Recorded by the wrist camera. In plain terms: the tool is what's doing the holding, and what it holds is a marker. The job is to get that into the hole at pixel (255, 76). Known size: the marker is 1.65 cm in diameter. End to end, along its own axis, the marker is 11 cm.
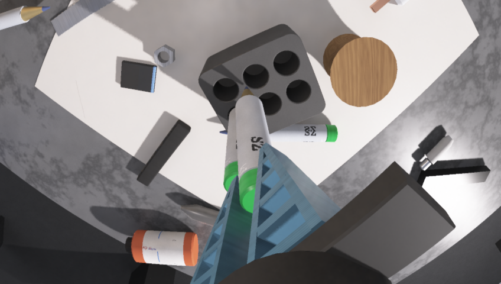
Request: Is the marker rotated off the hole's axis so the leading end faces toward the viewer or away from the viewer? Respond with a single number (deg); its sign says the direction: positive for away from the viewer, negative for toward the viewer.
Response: -2
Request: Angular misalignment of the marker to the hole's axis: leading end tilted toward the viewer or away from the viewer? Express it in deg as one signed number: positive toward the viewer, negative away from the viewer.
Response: 2
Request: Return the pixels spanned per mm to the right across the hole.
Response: 1.4
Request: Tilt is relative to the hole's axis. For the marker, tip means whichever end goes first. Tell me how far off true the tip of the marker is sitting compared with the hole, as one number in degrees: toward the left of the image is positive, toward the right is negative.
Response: 2°
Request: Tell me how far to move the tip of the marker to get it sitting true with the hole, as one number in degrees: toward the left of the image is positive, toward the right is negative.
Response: -2°
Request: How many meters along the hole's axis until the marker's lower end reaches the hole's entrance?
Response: 0.0020 m
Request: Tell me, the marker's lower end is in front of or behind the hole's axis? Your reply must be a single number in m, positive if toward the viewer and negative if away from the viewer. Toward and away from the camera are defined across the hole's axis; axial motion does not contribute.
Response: -0.0069
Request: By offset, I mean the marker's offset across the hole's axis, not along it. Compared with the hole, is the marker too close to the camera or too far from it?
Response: Too far
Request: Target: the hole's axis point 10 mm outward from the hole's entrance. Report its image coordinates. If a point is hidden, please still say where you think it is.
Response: (256, 81)
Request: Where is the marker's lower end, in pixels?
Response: (246, 87)
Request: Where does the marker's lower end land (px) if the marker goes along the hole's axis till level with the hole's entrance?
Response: (246, 86)
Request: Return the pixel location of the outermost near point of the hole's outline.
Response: (254, 64)
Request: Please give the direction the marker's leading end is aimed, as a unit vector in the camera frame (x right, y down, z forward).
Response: [-0.06, -0.57, 0.82]
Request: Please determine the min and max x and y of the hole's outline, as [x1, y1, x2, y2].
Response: [242, 64, 268, 88]
